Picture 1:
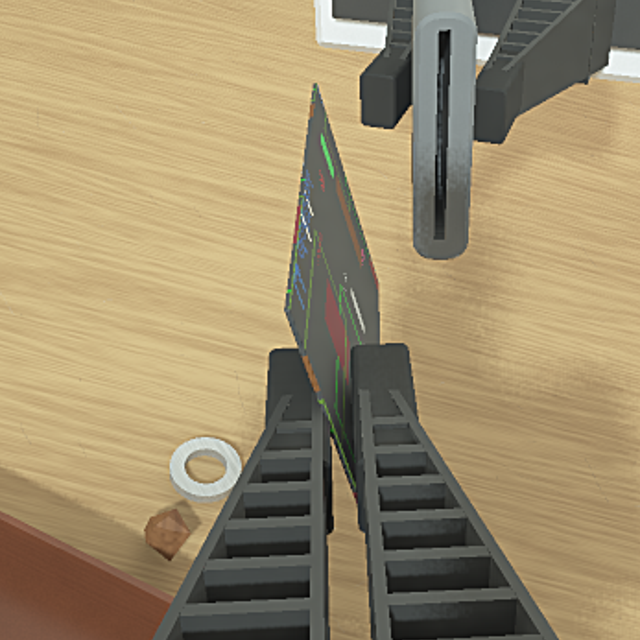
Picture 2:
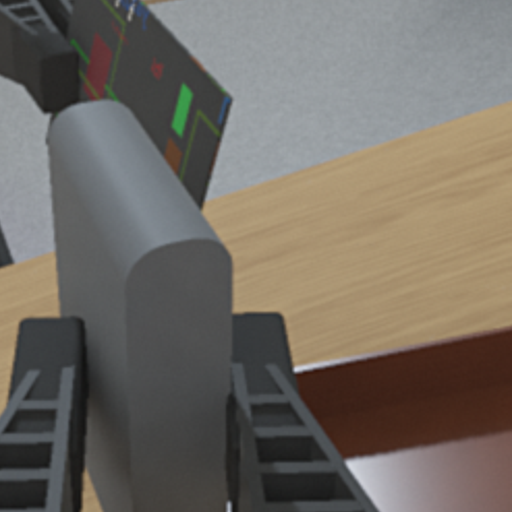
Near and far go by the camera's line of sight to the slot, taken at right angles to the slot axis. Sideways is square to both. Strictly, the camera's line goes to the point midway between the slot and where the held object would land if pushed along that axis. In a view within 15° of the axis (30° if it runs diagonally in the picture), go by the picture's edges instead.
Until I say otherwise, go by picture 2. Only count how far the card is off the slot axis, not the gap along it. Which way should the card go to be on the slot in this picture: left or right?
left
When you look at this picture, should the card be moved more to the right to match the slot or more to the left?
left
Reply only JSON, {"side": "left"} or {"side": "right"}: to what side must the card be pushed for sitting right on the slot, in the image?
{"side": "left"}
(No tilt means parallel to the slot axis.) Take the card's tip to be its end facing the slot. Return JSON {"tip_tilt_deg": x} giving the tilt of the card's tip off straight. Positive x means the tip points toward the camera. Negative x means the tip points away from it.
{"tip_tilt_deg": -2}
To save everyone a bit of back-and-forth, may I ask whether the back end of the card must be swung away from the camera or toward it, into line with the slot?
Away
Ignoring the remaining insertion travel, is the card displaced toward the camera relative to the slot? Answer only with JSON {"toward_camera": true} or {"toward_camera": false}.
{"toward_camera": false}
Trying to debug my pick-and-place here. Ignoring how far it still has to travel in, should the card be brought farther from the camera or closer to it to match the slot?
Closer
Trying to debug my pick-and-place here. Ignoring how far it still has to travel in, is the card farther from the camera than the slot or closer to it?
Farther
